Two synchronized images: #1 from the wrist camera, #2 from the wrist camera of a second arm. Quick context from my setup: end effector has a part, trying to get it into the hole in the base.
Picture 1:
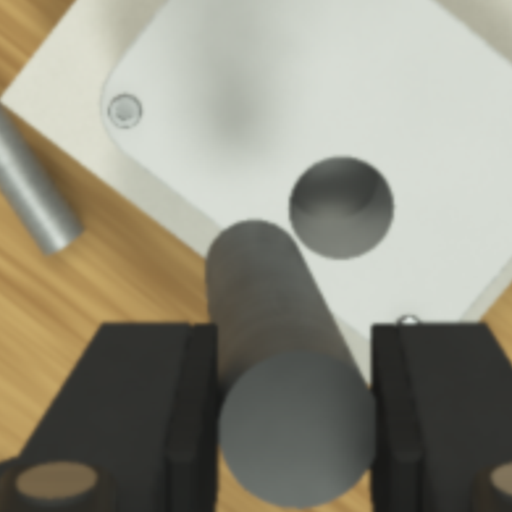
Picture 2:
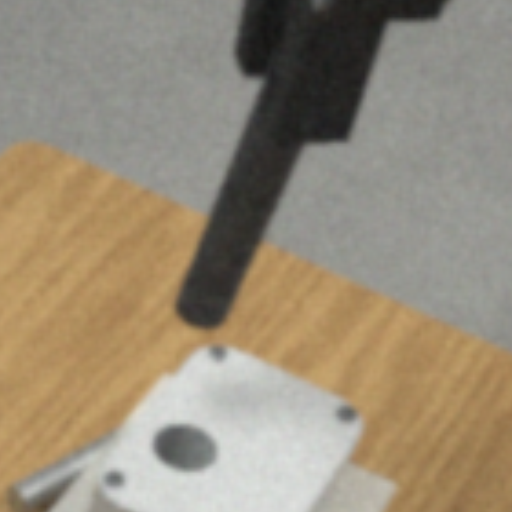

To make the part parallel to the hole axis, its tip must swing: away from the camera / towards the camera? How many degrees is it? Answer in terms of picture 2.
towards, 1 degree
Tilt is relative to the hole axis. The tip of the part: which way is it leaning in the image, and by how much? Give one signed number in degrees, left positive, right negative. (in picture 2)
5°
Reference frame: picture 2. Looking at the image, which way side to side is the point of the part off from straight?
Left
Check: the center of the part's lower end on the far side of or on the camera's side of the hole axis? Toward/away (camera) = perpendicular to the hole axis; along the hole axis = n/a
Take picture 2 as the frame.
far side
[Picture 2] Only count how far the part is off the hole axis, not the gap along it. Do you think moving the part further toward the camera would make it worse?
No
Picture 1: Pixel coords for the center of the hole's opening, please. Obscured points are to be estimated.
[341, 208]
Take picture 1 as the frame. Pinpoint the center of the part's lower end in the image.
[254, 268]
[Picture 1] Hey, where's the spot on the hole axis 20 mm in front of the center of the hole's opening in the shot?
[350, 240]
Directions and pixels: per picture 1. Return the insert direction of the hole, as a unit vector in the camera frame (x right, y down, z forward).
[-0.03, -0.18, 0.98]
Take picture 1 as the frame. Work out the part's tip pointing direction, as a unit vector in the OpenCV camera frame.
[-0.08, -0.10, 0.99]
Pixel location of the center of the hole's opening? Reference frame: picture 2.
[184, 447]
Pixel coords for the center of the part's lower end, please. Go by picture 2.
[200, 310]
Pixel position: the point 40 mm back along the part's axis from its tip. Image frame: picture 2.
[259, 170]
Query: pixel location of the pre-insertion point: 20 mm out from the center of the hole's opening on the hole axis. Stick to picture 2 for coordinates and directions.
[203, 388]
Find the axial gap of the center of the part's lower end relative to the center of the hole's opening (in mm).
32.1 mm
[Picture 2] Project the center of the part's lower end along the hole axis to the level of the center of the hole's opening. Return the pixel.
[172, 408]
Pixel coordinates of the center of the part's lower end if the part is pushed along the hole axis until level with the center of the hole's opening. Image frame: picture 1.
[254, 212]
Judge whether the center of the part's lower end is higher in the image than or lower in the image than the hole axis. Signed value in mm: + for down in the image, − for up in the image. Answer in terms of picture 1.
+0.6
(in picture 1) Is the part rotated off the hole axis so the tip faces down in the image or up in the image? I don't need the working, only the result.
down
